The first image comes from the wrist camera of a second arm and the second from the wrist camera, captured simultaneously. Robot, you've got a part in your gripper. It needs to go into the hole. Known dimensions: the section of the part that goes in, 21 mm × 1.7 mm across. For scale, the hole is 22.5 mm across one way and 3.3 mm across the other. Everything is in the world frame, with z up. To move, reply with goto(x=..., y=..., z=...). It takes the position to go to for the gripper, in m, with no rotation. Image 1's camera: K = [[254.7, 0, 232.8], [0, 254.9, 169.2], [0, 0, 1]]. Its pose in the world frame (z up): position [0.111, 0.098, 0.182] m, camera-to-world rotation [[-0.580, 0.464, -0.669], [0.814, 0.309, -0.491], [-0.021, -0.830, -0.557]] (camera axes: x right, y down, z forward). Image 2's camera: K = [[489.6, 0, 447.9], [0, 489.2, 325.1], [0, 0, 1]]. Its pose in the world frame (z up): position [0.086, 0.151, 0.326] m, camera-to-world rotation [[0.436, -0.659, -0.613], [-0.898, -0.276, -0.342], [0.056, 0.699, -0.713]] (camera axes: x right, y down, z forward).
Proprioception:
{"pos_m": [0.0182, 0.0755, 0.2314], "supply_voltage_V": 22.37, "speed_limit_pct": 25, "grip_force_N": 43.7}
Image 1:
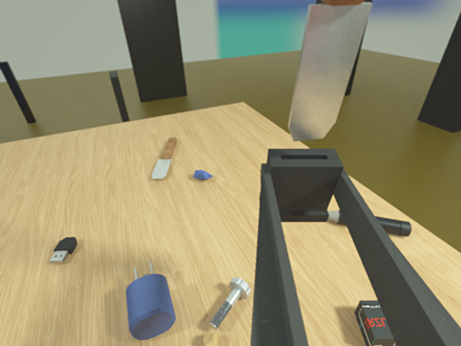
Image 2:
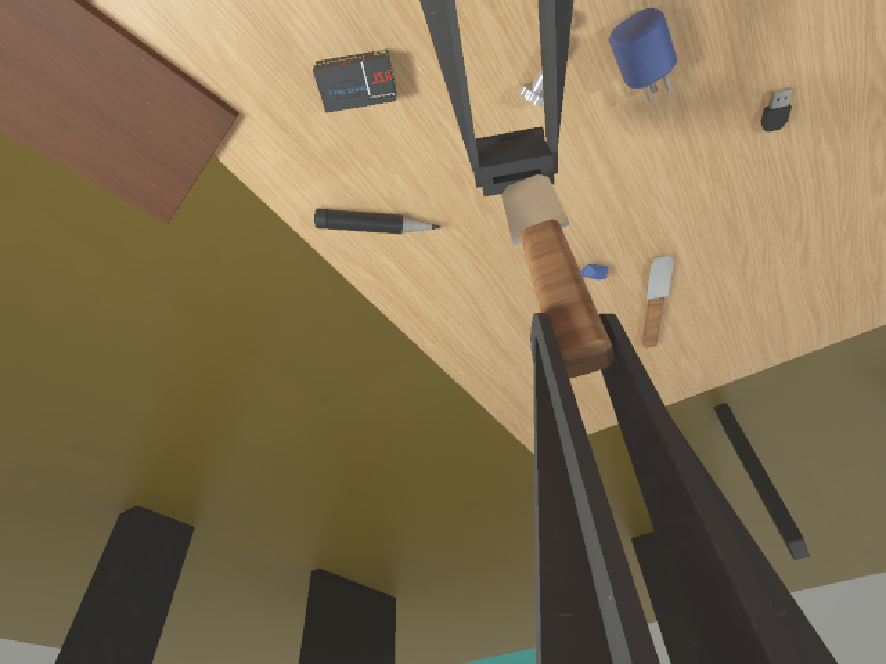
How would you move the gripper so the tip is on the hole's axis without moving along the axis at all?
goto(x=0.0159, y=0.0752, z=0.2316)
